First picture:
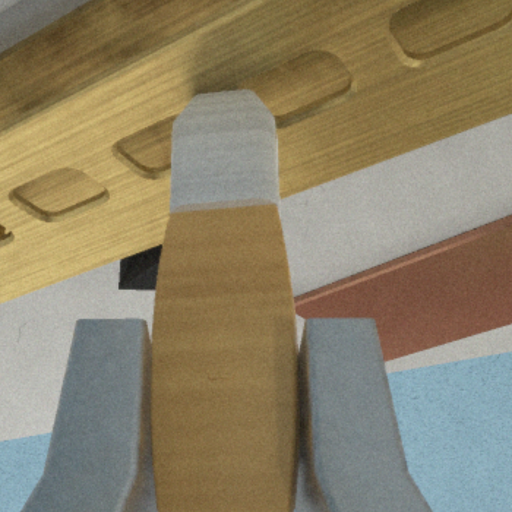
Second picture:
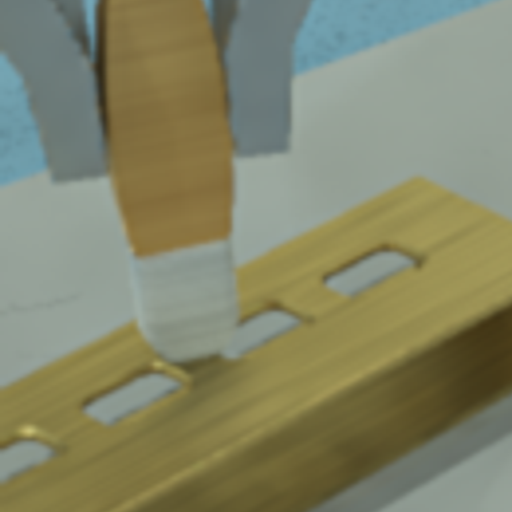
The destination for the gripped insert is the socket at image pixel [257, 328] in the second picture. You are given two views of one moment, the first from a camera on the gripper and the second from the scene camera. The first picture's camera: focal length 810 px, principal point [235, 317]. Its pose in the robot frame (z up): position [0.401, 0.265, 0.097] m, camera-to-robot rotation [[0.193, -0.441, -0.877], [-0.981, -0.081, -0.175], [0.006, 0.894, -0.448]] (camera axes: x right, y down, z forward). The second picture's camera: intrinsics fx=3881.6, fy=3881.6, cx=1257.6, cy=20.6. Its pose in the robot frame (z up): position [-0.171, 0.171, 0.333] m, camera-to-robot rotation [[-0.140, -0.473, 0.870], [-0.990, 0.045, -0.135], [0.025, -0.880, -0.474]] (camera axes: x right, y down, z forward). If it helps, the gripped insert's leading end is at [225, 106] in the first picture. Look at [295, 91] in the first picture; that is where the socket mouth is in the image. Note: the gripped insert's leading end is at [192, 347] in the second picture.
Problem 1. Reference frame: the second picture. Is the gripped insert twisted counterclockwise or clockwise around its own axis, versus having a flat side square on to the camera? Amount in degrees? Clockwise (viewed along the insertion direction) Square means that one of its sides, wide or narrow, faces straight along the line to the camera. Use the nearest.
10.2° counterclockwise
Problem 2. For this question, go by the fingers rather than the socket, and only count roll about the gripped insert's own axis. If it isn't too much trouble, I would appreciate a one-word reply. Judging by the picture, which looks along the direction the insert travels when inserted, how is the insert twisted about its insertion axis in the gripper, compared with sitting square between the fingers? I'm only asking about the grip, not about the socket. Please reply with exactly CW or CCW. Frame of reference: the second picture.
CCW
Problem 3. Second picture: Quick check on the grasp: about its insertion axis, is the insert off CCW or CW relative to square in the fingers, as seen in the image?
CCW
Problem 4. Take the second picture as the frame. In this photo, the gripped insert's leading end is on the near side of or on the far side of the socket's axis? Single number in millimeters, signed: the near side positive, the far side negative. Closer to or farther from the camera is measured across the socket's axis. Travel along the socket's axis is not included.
3
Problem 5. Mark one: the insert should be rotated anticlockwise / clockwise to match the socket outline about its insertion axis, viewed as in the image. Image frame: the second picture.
anticlockwise
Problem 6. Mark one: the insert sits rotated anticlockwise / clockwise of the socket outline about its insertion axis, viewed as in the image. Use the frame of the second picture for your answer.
clockwise
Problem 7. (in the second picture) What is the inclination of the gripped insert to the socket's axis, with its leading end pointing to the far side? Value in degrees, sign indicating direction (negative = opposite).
0.7
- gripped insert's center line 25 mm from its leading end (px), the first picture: [226, 265]
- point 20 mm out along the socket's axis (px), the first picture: [301, 216]
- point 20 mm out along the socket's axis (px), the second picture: [243, 211]
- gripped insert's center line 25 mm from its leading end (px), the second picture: [174, 199]
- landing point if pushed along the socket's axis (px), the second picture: [192, 348]
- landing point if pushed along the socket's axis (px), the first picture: [225, 105]
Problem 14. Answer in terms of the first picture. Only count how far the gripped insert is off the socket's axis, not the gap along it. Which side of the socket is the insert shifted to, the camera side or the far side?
The far side, 2 mm.
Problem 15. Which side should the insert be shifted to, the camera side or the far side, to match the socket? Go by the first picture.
The camera side, 2 mm.
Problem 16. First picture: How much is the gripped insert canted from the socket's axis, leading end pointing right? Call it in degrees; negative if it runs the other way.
-0.1
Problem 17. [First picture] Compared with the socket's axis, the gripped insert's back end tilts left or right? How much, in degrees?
0.1° right
